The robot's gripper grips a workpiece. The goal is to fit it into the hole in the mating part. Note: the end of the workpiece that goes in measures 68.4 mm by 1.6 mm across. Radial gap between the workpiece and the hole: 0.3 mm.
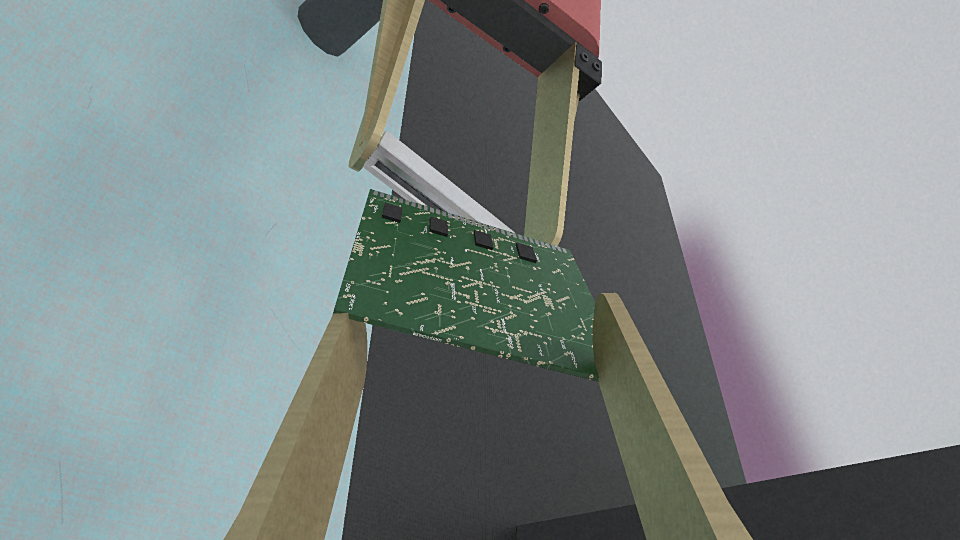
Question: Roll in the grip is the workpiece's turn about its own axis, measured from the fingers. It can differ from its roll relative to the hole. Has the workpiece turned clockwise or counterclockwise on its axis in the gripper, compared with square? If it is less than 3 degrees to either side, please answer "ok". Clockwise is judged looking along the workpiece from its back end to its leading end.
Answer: clockwise
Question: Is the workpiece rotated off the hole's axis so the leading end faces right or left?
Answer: left
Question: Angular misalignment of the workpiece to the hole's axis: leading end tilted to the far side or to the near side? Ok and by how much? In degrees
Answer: 1 degree to the near side
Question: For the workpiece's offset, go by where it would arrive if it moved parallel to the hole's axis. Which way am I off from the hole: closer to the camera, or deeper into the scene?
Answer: Closer to the camera.
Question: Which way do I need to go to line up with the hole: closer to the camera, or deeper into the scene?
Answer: Deeper into the scene.
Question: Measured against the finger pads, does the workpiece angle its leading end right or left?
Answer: left
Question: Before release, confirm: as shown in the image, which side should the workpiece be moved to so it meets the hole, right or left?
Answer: Left
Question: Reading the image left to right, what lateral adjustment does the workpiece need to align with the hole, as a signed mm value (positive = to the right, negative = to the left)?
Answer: -5.1 mm
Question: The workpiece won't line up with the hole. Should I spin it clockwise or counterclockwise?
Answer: Spin it 21° clockwise.
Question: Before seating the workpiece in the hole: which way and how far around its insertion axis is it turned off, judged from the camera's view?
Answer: counterclockwise 21°
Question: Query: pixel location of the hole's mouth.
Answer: [458, 226]
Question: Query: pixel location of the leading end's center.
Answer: [473, 222]
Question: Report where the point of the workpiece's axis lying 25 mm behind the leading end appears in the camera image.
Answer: [478, 257]
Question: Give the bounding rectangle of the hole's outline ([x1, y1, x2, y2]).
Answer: [375, 162, 532, 283]
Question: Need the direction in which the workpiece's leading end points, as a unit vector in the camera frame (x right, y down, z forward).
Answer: [-0.07, -0.47, 0.88]
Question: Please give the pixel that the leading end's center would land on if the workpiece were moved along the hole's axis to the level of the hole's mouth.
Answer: [472, 211]
